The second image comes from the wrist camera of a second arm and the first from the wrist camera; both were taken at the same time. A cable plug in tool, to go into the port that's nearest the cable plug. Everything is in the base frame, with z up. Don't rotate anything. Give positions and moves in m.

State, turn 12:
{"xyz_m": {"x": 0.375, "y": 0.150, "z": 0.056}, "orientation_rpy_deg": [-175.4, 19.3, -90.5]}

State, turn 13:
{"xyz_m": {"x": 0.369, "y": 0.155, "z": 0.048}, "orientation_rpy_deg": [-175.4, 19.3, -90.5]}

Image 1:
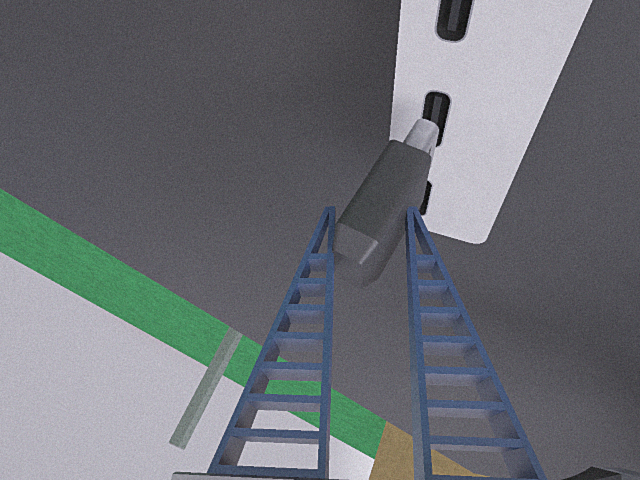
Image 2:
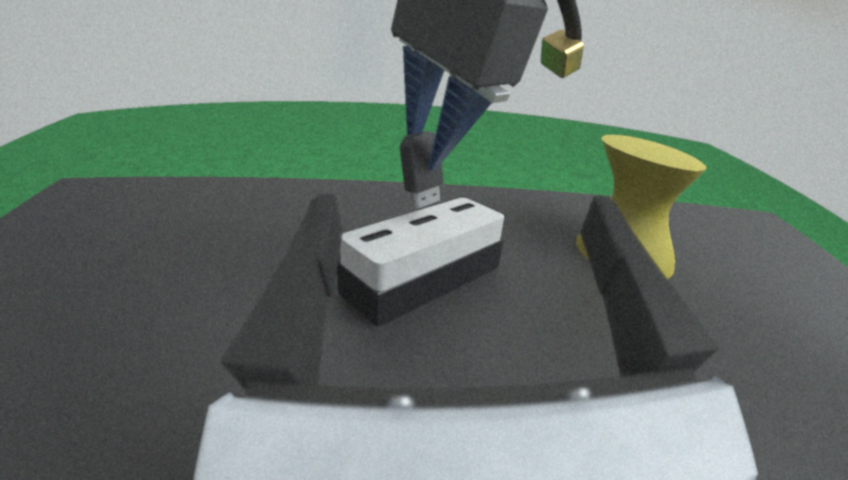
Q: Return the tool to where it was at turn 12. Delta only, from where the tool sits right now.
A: {"x": 0.006, "y": -0.005, "z": 0.008}
